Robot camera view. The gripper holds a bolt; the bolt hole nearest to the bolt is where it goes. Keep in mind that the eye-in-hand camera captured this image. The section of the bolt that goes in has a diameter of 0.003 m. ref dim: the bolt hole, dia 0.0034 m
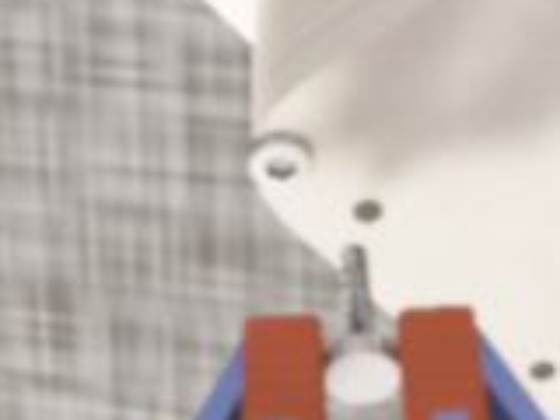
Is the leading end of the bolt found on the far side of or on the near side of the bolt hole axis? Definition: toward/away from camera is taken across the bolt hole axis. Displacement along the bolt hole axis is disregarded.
Near side
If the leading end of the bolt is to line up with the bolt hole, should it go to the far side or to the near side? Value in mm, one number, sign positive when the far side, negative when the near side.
1.9
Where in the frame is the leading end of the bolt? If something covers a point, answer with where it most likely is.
[353, 253]
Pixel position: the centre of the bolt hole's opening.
[368, 211]
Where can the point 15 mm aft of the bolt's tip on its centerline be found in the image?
[361, 364]
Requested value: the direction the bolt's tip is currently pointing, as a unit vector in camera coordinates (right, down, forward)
[-0.05, -0.73, 0.69]
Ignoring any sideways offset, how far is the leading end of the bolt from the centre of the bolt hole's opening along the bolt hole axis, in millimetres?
7.9 mm
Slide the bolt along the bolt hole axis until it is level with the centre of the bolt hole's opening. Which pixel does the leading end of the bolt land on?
[350, 199]
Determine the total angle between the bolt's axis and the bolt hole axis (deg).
1°
